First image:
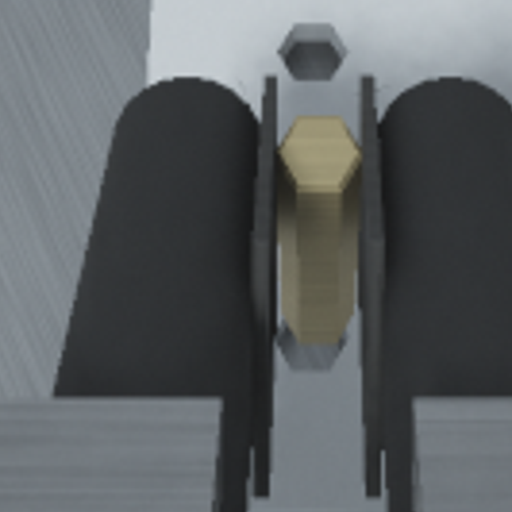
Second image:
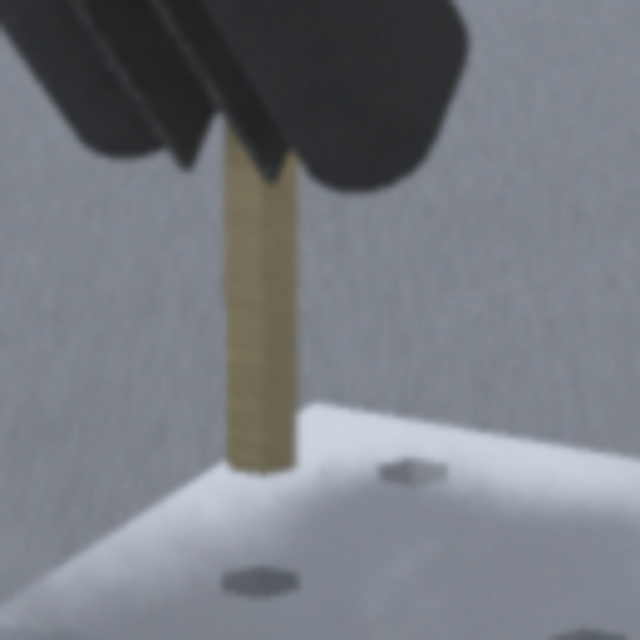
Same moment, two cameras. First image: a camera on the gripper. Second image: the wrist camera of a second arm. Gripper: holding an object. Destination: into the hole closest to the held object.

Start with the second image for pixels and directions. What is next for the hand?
Move the object 1 mm away from the camera. Then slide it straight in.
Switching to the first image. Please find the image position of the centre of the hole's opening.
(310, 336)
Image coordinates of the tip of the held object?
(318, 313)
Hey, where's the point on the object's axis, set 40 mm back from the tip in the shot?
(318, 189)
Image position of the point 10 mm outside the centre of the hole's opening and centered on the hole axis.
(310, 311)
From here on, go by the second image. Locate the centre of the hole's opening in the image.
(260, 581)
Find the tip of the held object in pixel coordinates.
(262, 464)
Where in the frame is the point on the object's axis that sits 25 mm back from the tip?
(260, 199)
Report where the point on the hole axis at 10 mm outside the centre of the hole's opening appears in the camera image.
(259, 480)
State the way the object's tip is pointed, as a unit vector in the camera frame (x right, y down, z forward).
[-0.03, 0.94, 0.35]
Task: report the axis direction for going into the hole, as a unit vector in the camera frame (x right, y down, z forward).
[-0.03, 0.94, 0.35]
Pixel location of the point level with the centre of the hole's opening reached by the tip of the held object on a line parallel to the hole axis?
(264, 586)
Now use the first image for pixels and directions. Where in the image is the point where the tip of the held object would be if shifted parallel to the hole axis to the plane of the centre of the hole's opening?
(318, 343)
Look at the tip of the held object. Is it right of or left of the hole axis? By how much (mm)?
right, 1 mm
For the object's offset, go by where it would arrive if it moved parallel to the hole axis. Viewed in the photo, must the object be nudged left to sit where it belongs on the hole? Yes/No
Yes
